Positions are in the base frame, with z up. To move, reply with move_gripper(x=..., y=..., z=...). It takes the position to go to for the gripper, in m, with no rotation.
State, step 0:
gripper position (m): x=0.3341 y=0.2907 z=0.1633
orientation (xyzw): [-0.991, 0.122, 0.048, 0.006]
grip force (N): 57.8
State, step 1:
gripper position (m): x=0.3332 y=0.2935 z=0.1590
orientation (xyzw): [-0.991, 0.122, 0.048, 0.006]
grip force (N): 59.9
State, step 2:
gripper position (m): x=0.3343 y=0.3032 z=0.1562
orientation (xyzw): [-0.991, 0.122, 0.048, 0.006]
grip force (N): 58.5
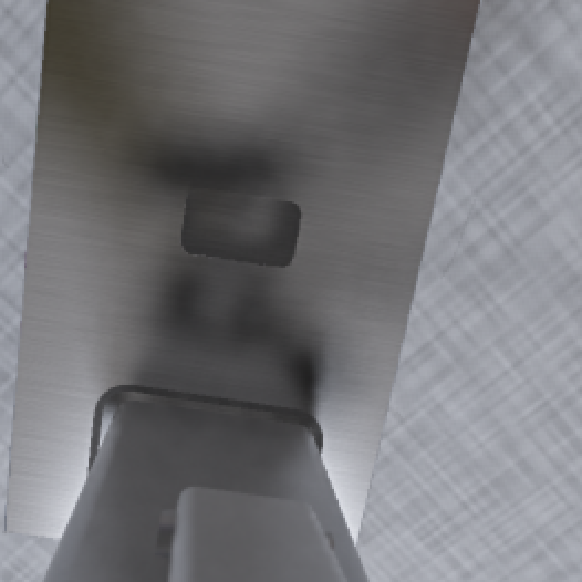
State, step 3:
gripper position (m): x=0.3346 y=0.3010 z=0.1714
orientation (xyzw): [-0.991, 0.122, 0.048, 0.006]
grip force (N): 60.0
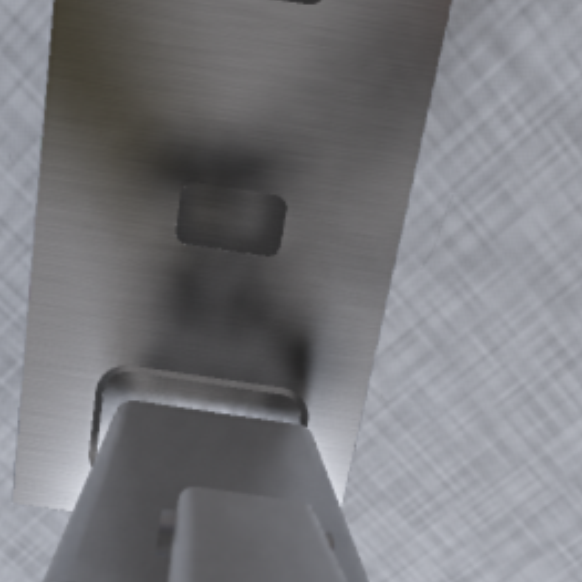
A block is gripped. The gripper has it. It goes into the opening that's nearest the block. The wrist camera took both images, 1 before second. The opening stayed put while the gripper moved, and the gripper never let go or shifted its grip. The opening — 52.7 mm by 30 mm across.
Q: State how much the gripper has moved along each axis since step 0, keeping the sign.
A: x=0.0005 y=0.0103 z=0.0081

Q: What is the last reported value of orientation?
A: [-0.991, 0.122, 0.048, 0.006]

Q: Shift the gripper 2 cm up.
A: move_gripper(x=0.3346, y=0.3010, z=0.1914)
